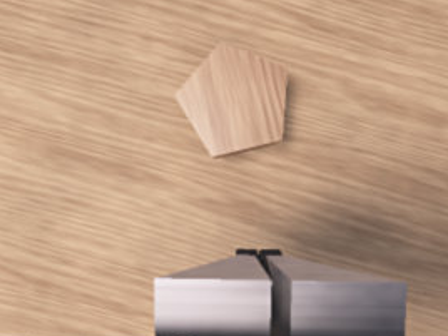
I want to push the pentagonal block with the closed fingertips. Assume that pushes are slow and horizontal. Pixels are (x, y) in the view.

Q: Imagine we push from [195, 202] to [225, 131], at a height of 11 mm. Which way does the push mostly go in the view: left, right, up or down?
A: up

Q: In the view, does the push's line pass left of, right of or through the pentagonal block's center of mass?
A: Through it

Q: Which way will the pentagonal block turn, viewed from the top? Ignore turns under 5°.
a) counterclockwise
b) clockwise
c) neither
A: c
